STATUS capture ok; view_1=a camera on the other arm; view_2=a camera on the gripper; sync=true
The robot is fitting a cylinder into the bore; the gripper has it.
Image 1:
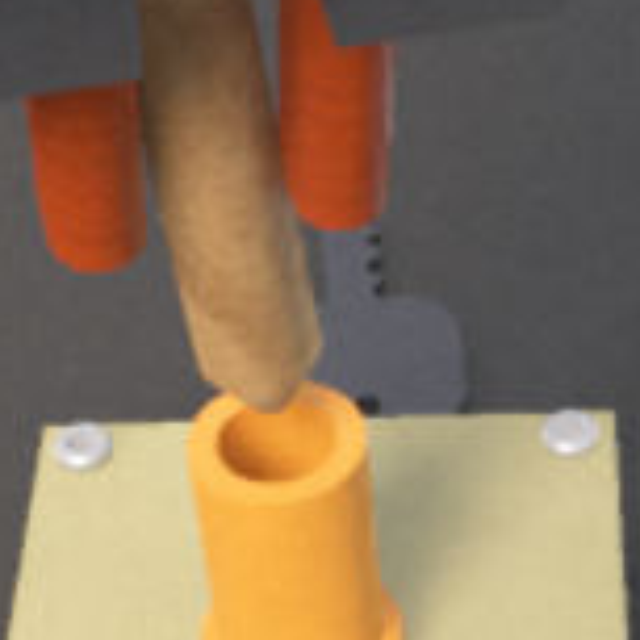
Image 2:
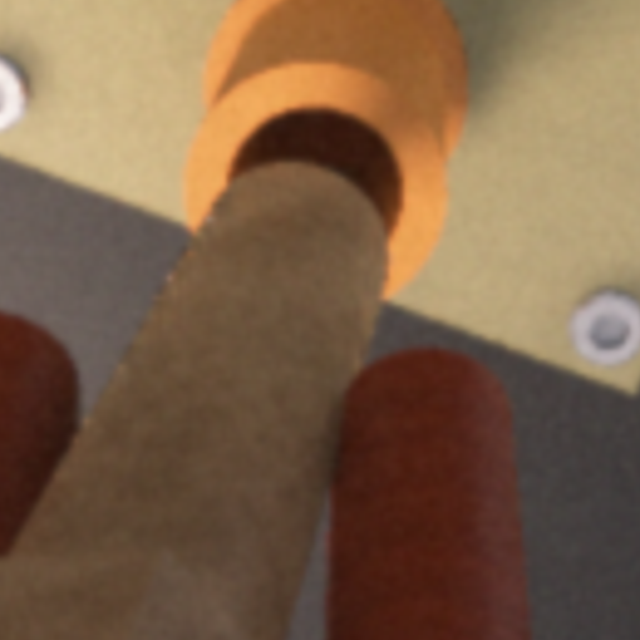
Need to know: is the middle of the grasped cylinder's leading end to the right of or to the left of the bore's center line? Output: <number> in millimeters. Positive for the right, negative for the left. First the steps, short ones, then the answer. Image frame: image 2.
Tip at [310, 216], bore at [314, 193]
Gap along the axis ≈ 5.5 mm
Pushed straight in, it lands at [315, 192]
Its miss has a component of 0.4 px to the right
Scale that way ≈ 14.56 px/mm
Offset = 0.4 / 14.56 = 0.0 mm
=> 0.0
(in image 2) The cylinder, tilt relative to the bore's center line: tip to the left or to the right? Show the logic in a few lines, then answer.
Tip at [310, 216]
50 mm back along its center line: [138, 623]
If it were straight, that would be at [232, 586]
The difference has a component of 85.4 px to the left
At about 24.39 px/mm, that's 85.4 / 24.39 = 3.5 mm
Its back end leans asin(3.5 / 50) = 4° that way, so its tip points to the right
=> Right
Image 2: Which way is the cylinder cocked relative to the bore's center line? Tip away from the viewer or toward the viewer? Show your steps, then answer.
Tip at [310, 216]
50 mm back along its center line: [138, 623]
If it were straight, that would be at [232, 586]
The difference has a component of 58.3 px away from the viewer
At about 21.16 px/mm, that's 58.3 / 21.16 = 2.8 mm
Its back end leans asin(2.8 / 50) = 3° that way, so its tip points toward the viewer
=> Toward
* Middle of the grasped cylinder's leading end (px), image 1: [271, 399]
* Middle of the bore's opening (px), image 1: [276, 440]
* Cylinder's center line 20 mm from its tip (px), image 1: [237, 254]
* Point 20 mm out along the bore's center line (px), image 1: [256, 290]
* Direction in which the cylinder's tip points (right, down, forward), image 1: [0.07, 0.65, 0.76]
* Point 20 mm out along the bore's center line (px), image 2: [293, 292]
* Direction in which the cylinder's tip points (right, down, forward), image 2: [0.18, -0.43, 0.89]
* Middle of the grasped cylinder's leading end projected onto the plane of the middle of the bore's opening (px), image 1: [276, 439]
